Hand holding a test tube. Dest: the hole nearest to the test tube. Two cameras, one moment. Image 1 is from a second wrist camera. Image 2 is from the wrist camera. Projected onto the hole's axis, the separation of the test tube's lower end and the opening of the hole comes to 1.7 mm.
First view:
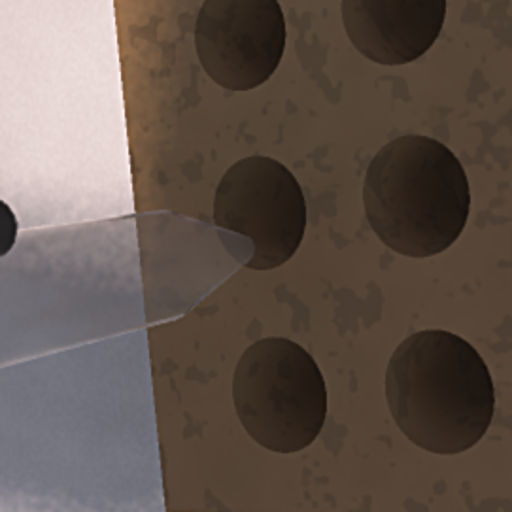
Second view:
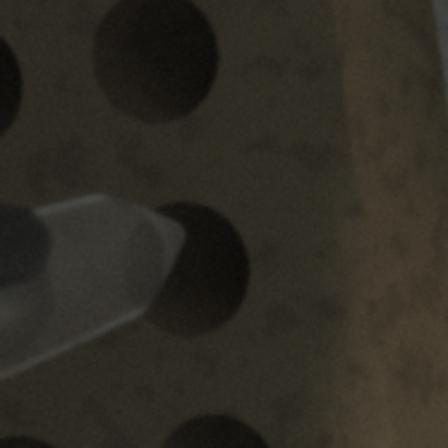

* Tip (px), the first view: (245, 248)
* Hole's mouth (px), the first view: (258, 212)
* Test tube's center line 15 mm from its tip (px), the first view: (89, 280)
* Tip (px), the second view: (170, 235)
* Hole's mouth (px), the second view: (186, 269)
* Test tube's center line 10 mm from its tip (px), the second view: (85, 266)
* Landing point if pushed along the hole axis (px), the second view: (185, 231)
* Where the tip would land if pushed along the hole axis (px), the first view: (258, 244)
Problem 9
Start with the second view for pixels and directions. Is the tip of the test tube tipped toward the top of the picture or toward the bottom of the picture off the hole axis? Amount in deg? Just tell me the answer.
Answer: 3° up
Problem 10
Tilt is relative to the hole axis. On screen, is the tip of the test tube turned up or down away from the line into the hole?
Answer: up
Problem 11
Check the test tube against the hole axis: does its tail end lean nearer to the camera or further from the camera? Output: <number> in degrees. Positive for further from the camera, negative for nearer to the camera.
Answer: -6
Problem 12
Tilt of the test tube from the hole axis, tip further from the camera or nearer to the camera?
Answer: Further
